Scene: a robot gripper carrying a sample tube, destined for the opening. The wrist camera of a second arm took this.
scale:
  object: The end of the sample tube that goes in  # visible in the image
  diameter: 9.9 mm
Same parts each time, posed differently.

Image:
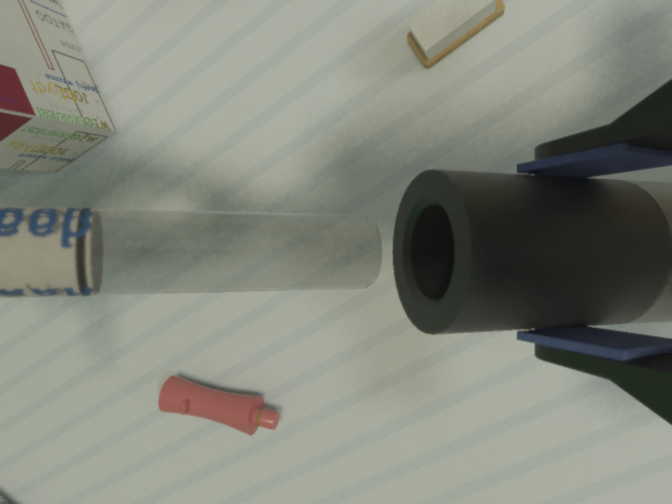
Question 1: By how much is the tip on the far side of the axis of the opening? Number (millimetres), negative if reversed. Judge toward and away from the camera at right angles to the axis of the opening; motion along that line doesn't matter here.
0.0
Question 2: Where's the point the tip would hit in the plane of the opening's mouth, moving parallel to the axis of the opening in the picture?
(425, 252)

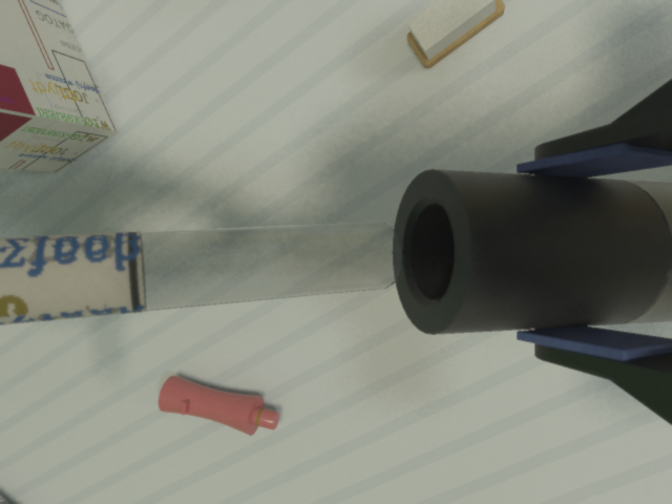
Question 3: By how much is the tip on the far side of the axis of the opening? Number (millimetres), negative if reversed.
4.7
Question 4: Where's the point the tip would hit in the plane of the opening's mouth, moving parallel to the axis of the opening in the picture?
(410, 254)

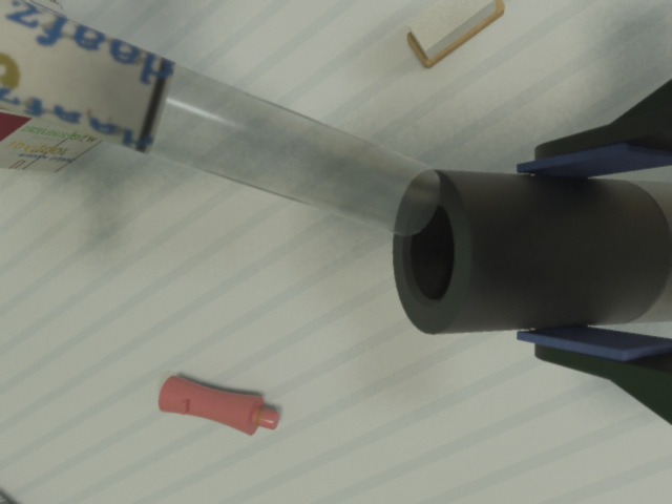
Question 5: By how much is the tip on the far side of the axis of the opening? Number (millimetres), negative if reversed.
-2.6
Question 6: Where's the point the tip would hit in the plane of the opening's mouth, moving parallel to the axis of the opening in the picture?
(436, 202)

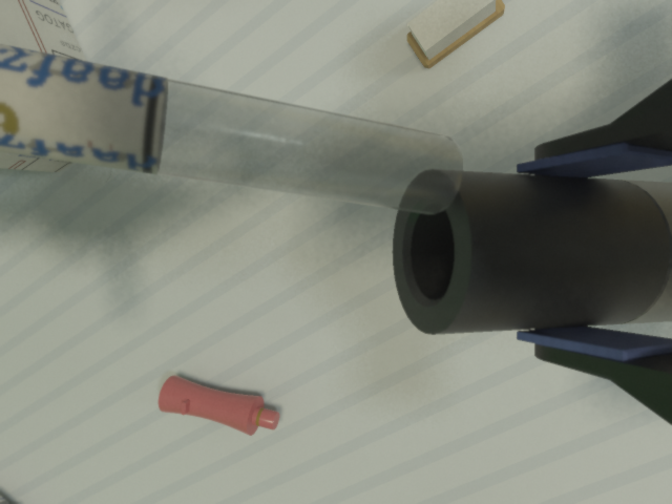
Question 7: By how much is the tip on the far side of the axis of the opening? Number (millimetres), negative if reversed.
-6.5
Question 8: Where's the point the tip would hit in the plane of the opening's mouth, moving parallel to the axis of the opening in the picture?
(453, 176)

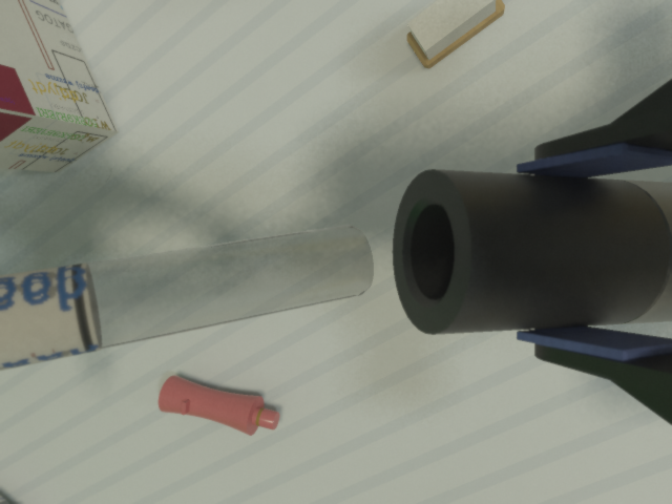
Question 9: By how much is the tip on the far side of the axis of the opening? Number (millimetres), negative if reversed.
2.1
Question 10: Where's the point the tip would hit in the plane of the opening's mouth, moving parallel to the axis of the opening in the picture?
(418, 259)

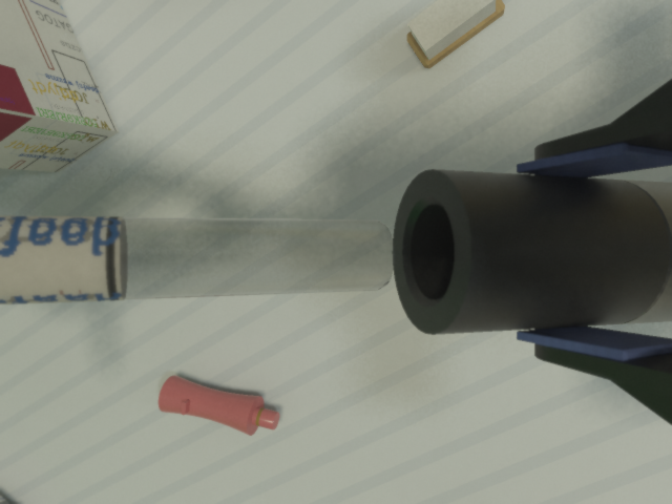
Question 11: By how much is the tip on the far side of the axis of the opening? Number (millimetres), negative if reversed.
2.1
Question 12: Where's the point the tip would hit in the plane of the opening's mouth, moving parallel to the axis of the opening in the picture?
(418, 255)

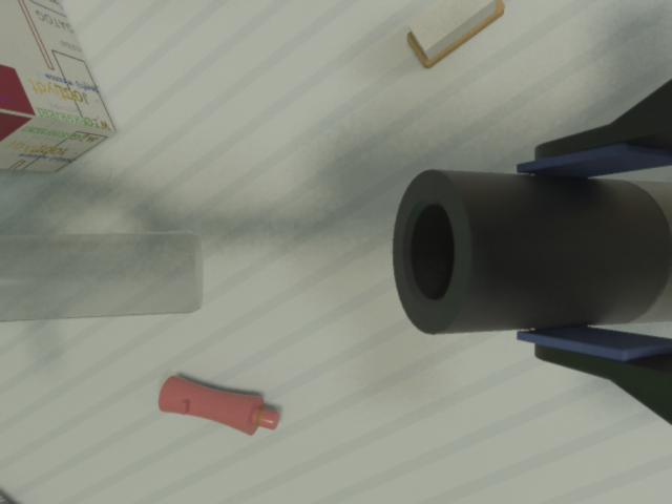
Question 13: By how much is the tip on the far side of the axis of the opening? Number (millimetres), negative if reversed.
0.2
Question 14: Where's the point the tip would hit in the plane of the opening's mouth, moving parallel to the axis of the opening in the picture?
(425, 269)

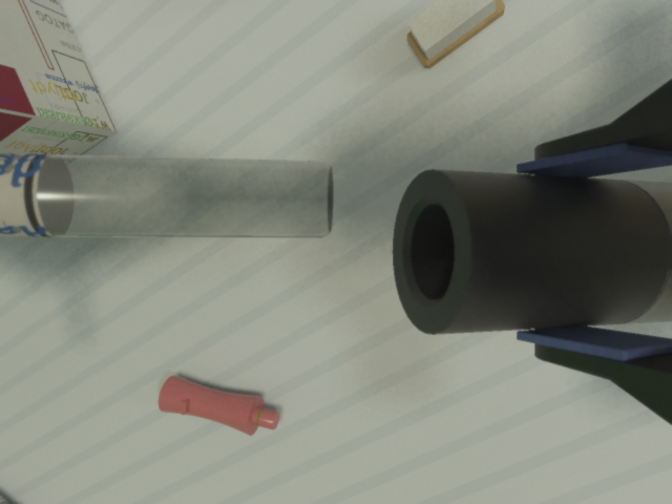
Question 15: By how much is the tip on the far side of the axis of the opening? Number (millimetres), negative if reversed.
-1.1
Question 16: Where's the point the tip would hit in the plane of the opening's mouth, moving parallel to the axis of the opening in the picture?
(430, 203)
